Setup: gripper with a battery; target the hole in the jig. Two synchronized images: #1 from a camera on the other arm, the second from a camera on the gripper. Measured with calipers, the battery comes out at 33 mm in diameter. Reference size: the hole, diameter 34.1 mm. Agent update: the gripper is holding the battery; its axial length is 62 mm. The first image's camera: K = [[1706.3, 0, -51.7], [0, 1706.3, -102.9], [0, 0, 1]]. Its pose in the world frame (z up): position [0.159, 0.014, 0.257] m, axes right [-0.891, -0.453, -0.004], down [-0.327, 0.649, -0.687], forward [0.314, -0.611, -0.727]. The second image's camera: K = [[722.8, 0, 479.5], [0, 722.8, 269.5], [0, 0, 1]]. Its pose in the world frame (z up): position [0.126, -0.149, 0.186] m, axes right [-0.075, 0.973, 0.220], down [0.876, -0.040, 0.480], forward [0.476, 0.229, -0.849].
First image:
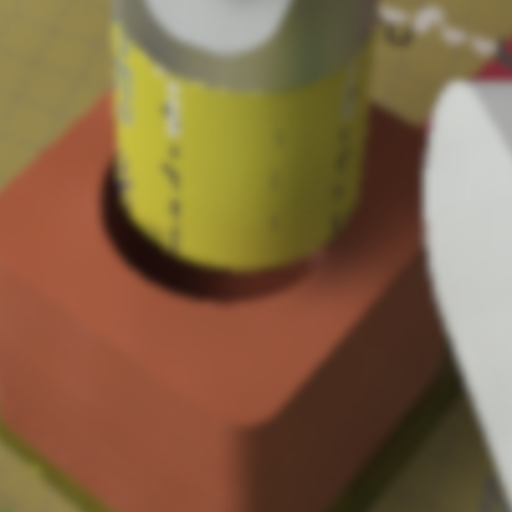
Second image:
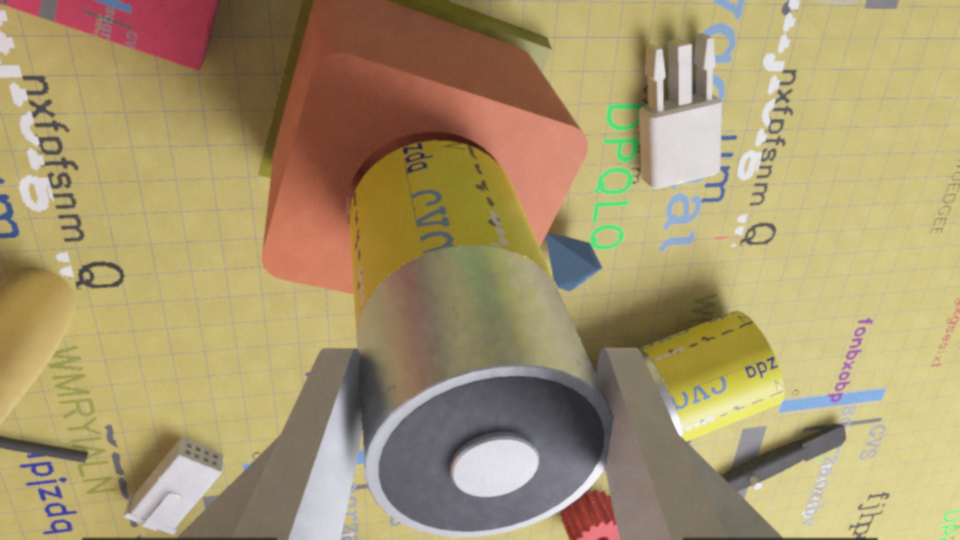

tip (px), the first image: (237, 171)
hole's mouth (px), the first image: (218, 202)
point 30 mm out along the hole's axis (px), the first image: (221, 60)
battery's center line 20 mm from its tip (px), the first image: (241, 74)
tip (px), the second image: (434, 216)
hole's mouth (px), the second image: (429, 207)
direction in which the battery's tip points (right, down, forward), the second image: [-0.18, -0.58, 0.80]
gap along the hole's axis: 8.1 mm
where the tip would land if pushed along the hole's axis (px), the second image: (429, 196)
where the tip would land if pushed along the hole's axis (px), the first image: (236, 207)

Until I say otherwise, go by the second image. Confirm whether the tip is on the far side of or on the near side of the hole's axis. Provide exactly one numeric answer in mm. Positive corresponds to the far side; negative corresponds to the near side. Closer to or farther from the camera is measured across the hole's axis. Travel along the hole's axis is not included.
-2.6

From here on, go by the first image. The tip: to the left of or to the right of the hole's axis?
right

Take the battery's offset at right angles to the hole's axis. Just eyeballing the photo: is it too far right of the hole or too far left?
It's too far right.

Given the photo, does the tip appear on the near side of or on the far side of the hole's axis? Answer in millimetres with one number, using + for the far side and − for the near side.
-0.7
